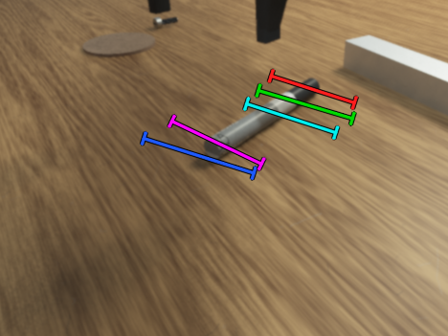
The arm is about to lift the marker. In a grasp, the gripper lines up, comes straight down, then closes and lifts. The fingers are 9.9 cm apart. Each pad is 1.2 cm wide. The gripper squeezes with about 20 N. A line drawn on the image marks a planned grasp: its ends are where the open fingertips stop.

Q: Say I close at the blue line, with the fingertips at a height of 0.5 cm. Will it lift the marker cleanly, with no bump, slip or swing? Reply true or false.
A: false
